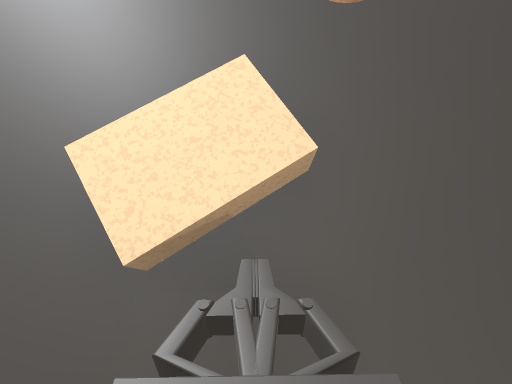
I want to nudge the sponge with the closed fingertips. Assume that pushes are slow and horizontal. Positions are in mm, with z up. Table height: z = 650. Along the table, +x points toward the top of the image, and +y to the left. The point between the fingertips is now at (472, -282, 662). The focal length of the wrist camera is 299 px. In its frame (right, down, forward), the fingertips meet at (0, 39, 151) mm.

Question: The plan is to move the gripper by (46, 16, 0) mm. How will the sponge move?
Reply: It slides, and turns counterclockwise by about 5° (seen from above).
